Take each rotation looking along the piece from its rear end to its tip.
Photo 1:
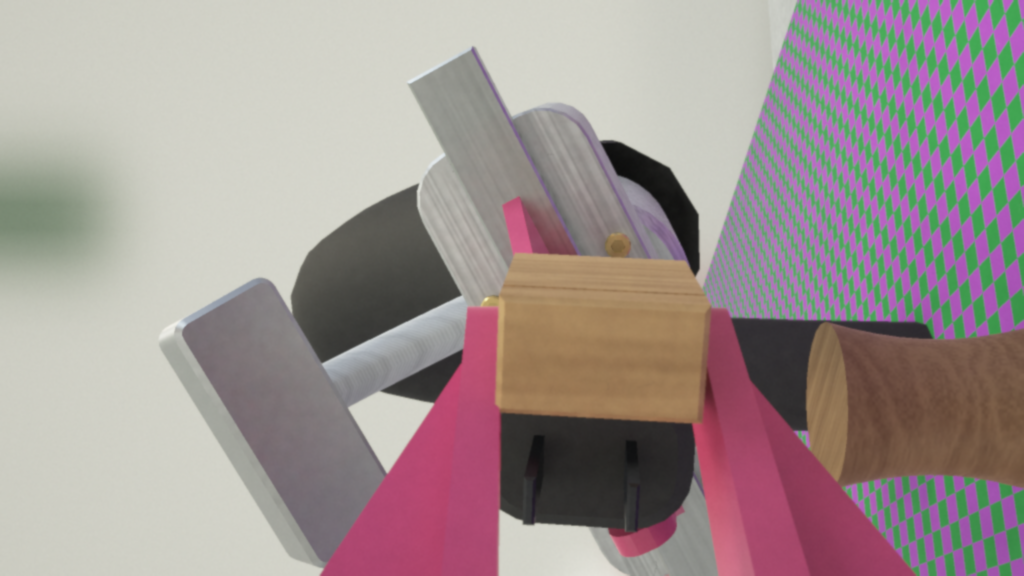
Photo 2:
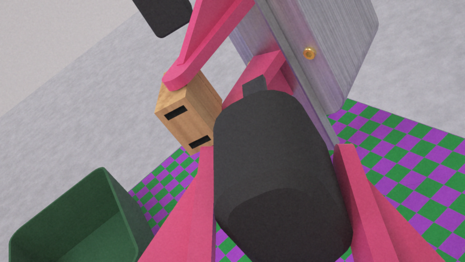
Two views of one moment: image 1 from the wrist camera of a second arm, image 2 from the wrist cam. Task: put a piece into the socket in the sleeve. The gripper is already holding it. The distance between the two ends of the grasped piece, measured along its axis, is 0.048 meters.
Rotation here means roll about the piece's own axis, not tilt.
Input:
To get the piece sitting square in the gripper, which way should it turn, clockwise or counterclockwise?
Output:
clockwise
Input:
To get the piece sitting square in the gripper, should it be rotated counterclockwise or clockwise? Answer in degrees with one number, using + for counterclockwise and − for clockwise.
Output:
-30
